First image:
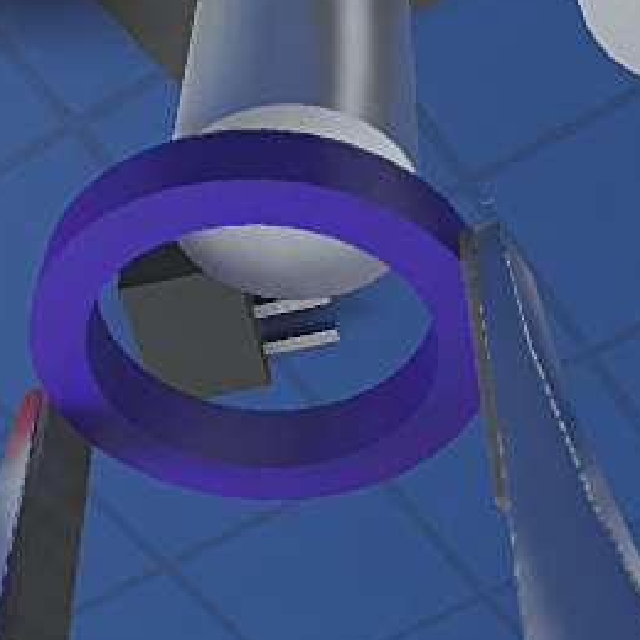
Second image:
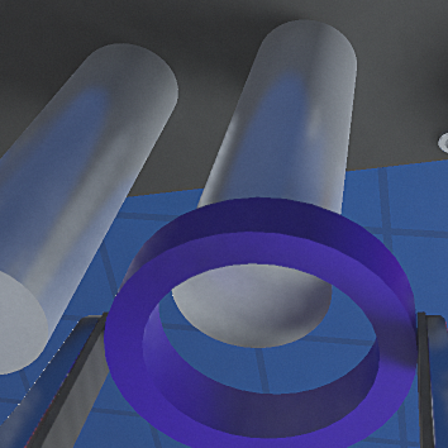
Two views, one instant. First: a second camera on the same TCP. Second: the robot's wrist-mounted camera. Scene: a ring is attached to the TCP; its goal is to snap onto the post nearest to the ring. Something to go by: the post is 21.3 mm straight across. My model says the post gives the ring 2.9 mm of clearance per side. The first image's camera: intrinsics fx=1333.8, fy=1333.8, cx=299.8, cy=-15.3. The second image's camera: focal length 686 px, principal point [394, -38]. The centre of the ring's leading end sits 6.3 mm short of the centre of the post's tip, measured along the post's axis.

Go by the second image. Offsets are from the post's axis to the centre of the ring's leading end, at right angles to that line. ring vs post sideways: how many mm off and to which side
3.0 mm, right
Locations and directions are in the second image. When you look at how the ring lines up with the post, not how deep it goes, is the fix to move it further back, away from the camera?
Yes
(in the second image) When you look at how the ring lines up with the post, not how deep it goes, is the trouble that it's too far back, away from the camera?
No
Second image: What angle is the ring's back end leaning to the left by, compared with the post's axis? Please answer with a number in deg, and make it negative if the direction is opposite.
0
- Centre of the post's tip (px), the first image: [292, 207]
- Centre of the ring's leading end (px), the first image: [265, 299]
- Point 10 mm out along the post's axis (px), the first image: [288, 296]
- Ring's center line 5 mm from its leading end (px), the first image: [262, 347]
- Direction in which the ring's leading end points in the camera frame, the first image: [0.03, -0.55, 0.83]
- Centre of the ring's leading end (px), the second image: [270, 314]
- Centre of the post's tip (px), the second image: [251, 289]
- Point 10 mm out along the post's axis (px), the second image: [235, 357]
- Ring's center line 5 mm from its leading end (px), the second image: [262, 350]
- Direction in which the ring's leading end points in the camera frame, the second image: [0.00, -0.35, 0.94]
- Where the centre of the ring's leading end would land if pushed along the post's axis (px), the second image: [278, 274]
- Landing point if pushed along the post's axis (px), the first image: [269, 243]
